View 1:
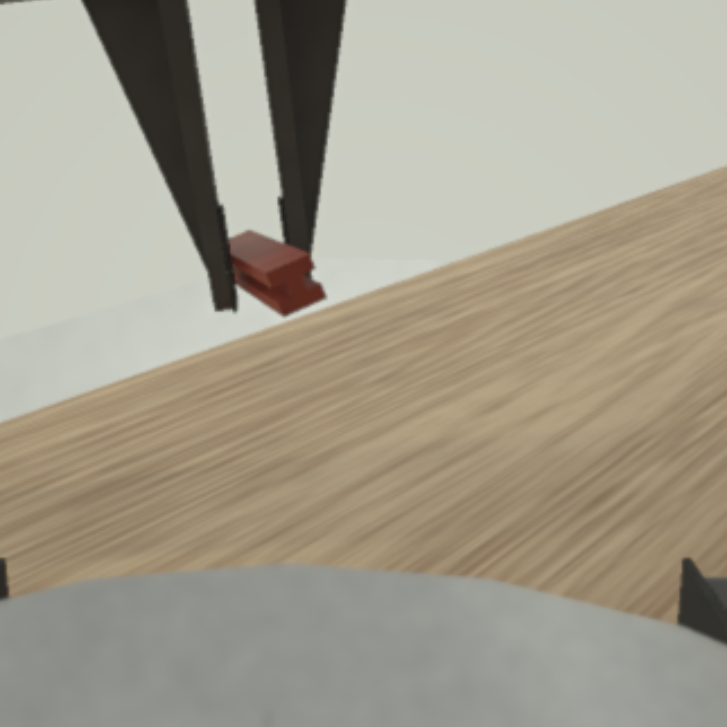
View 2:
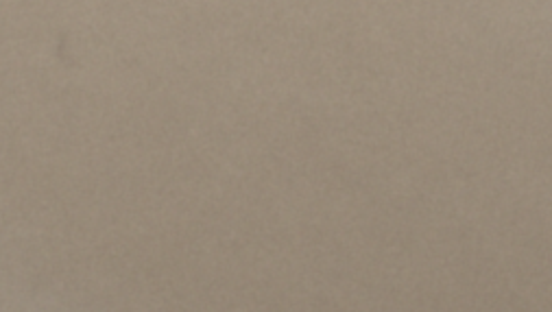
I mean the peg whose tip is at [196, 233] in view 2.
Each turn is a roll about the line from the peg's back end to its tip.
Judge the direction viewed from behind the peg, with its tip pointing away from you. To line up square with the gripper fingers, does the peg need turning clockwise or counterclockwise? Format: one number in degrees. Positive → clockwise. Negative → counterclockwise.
-14
